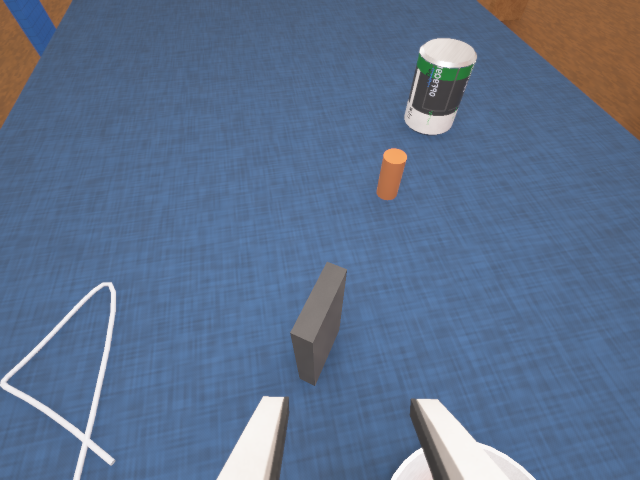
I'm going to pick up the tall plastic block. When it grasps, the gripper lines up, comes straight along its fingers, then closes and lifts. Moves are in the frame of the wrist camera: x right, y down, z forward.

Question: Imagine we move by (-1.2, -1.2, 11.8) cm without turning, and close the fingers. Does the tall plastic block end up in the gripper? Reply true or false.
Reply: true
